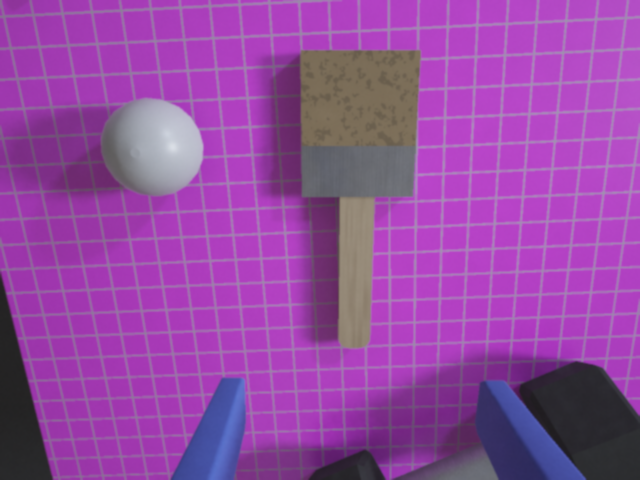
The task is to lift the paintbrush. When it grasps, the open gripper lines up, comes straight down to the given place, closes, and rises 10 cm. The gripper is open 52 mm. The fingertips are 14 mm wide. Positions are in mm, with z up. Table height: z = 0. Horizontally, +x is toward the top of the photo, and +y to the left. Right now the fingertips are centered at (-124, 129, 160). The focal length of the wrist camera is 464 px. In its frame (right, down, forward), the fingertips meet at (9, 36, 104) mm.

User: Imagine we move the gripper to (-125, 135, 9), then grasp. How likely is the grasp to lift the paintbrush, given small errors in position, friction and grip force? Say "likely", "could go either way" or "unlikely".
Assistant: could go either way

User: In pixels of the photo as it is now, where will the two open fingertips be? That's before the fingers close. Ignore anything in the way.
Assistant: (276, 228) and (373, 230)

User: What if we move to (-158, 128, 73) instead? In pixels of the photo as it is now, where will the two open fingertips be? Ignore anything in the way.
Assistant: (282, 343) and (404, 344)

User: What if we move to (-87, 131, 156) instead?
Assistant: (231, 235) and (477, 239)

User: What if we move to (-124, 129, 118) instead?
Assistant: (266, 316) and (433, 318)

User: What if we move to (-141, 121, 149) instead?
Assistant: (283, 427) and (485, 429)

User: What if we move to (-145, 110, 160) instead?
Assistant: (329, 475) and (549, 477)
